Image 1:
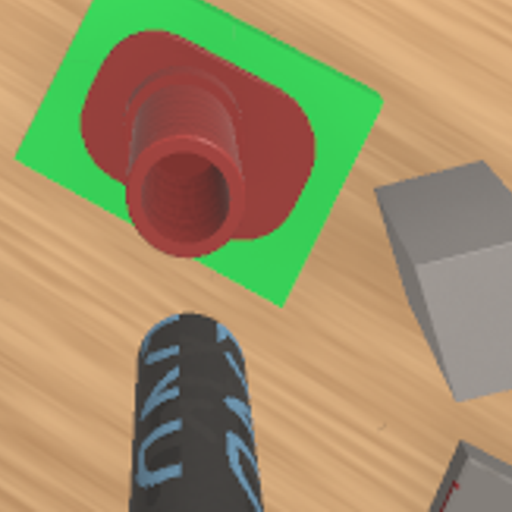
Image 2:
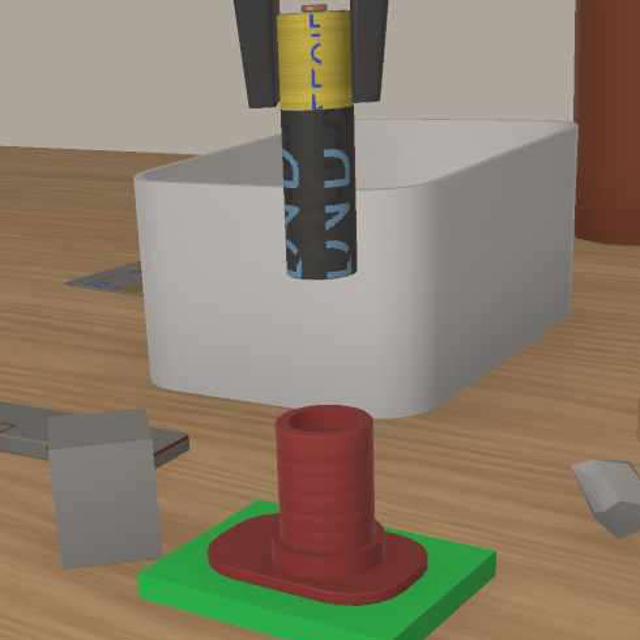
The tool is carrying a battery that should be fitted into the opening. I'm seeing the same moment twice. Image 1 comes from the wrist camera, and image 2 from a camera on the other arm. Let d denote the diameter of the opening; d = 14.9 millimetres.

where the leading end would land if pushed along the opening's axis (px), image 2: [326, 406]
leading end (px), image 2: [322, 273]
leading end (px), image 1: [190, 365]
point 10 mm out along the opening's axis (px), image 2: [322, 373]
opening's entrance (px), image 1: [185, 197]
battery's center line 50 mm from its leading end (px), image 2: [314, 11]
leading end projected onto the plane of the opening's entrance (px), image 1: [186, 248]
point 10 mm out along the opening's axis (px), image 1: [186, 228]
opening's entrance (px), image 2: [323, 419]
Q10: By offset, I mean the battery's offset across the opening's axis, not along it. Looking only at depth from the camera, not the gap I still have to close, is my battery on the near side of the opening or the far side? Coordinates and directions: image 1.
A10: It's on the far side.
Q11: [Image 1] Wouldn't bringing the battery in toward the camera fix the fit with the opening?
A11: Yes
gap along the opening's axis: 28 mm
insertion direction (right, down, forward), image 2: [0.07, 0.92, 0.38]
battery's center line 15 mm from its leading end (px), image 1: [194, 460]
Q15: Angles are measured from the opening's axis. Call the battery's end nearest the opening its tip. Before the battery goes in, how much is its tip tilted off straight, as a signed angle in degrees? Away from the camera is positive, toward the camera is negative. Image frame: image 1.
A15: -2.3°
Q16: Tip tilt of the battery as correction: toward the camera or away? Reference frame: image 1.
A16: As correction, the tip should be tilted 2.3° away from the camera.
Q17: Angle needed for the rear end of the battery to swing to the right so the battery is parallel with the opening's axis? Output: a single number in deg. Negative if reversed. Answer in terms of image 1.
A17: 0.0
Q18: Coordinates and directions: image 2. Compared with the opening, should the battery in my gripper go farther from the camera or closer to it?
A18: It should go closer to the camera.
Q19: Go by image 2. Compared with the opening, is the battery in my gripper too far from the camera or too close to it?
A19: It's too far from the camera.
